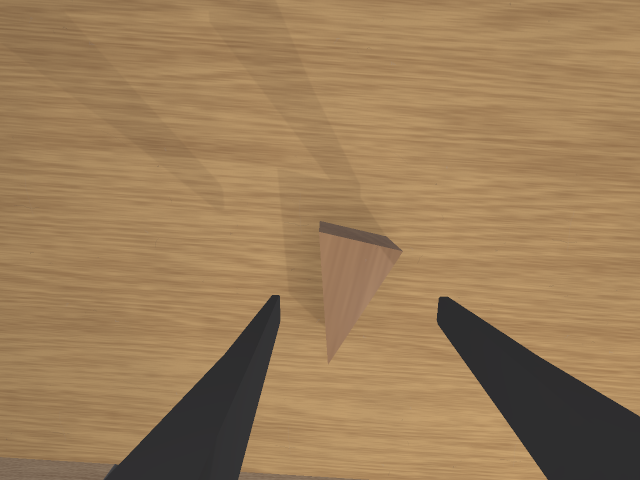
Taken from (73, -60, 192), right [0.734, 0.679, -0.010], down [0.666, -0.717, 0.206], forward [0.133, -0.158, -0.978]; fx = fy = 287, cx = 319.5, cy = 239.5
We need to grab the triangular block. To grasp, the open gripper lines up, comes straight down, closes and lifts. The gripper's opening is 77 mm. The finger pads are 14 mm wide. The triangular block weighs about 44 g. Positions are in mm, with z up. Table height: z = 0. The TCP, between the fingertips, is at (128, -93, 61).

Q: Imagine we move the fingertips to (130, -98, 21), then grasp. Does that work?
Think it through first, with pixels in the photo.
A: Open fingertips: (286, 285) and (408, 286)
Their height above the table: 21 mm
Way in: clear.
The fingers overlap it by 21 mm from their tips.
Width at the pads: 31 mm
Once gripped, the pads press on it about 15° from head-on.
Weight: about 44 g
Center of mass: (346, 273), 8 mm horizontally from the middle of where it's gripped
The pads can hold that.
Answer: Yes.

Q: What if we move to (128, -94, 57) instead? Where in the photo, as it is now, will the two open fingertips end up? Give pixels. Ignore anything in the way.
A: (281, 304) and (434, 305)

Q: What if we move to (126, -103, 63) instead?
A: (264, 319) and (422, 321)
